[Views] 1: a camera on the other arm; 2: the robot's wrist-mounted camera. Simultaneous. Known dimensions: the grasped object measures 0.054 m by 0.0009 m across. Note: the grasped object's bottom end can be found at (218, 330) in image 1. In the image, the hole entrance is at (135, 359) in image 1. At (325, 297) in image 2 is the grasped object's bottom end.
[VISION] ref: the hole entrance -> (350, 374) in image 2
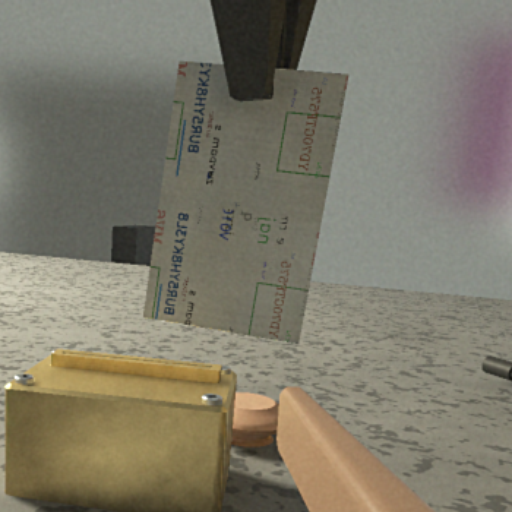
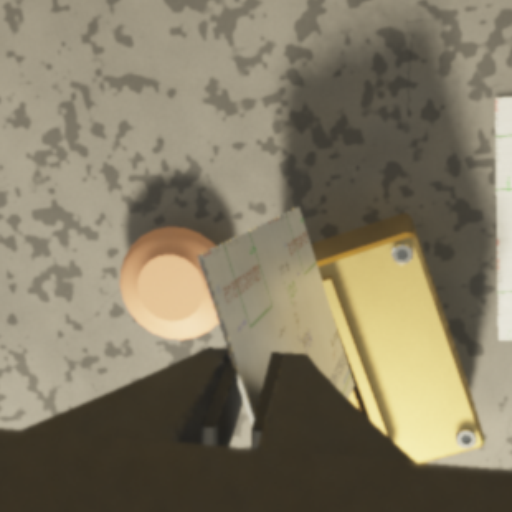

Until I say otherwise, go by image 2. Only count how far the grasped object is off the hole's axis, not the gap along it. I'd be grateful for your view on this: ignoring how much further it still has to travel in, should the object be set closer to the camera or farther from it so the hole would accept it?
farther
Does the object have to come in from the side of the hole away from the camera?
No
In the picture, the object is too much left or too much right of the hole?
Too much left
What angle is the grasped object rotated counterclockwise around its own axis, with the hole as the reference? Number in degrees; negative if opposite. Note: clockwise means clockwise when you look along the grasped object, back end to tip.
-2
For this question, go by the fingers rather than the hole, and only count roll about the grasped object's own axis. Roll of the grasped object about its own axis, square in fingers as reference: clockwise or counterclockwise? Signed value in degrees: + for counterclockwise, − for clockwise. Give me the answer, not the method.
21
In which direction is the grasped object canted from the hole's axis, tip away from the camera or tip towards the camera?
Away
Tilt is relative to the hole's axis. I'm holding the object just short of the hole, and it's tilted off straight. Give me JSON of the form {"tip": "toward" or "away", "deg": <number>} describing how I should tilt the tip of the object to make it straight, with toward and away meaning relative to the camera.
{"tip": "toward", "deg": 2}
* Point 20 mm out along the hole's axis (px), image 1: (138, 304)
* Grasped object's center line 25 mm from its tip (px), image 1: (230, 257)
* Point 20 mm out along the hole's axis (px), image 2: (347, 400)
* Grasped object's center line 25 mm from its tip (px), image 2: (309, 317)
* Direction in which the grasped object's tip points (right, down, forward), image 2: [0.22, -0.15, 0.96]
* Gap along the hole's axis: 14.0 mm
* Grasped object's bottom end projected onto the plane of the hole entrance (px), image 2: (329, 284)
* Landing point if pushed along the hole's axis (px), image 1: (215, 369)
